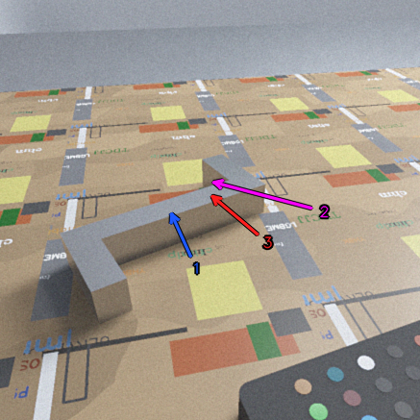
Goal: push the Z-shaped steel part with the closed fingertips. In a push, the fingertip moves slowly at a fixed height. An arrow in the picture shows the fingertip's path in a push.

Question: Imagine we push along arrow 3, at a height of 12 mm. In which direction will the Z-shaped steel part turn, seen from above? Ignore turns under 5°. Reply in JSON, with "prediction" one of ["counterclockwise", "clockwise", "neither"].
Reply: {"prediction": "counterclockwise"}
